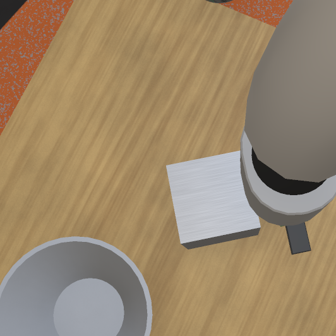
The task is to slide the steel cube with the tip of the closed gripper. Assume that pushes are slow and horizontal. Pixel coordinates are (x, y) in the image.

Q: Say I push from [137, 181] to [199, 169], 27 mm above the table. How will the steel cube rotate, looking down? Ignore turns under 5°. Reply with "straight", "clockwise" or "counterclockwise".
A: clockwise
